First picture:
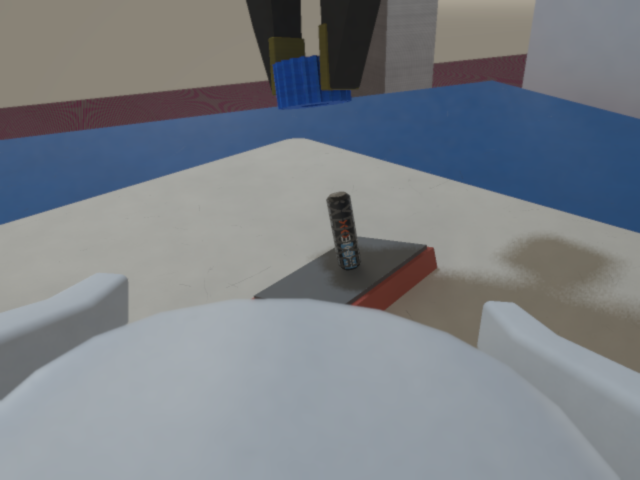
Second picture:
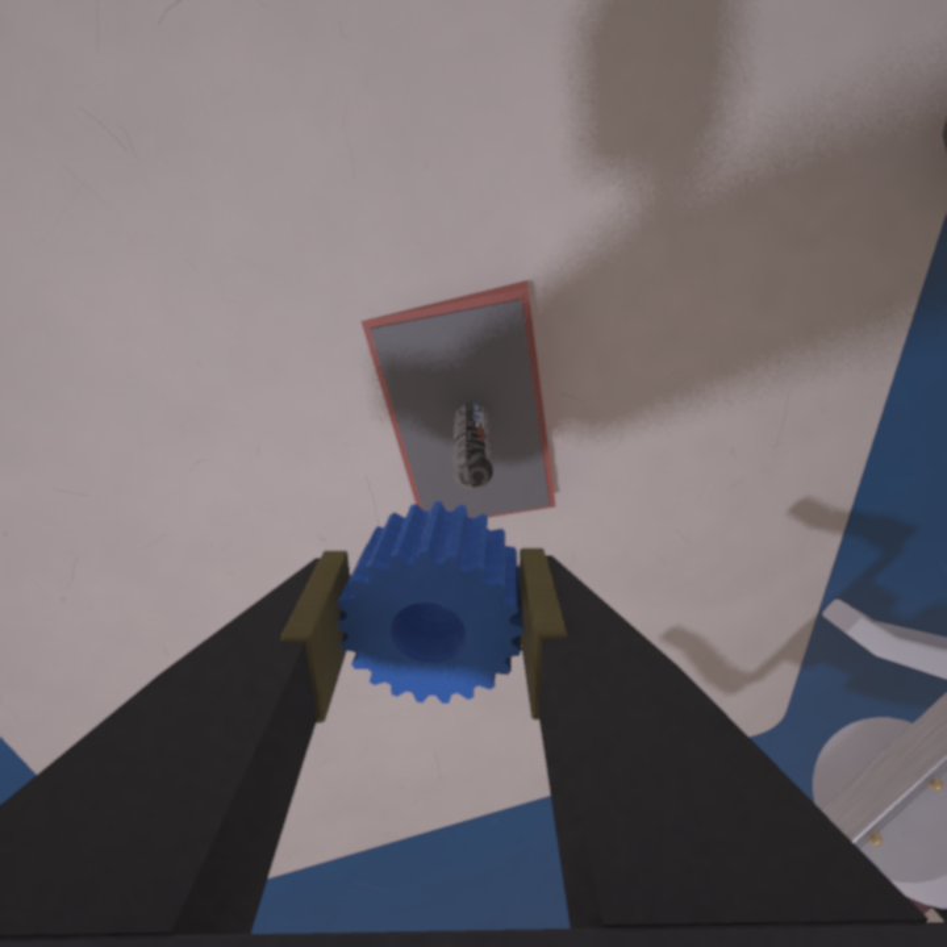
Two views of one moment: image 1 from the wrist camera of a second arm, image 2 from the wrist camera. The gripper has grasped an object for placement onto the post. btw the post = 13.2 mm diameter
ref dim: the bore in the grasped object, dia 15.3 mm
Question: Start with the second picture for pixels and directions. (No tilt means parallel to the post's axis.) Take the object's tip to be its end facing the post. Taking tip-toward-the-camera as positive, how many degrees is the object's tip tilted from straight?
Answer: -8 degrees

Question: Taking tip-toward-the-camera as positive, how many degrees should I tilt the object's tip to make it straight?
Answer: 8 degrees

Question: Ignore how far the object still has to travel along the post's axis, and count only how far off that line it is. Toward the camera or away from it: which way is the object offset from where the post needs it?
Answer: Toward

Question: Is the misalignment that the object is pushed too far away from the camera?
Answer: No

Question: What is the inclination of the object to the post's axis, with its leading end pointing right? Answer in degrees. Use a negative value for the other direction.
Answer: 5
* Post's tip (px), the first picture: (337, 194)
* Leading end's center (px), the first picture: (314, 105)
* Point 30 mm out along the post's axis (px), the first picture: (327, 138)
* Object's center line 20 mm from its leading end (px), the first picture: (310, 64)
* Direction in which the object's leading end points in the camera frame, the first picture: [0.11, 0.97, 0.20]
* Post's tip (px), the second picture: (472, 475)
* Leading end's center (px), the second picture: (441, 572)
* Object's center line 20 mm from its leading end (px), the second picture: (429, 628)
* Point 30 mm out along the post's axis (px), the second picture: (473, 534)
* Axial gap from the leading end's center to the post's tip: 47 mm
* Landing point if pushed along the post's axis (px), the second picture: (447, 470)
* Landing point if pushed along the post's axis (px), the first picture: (330, 191)
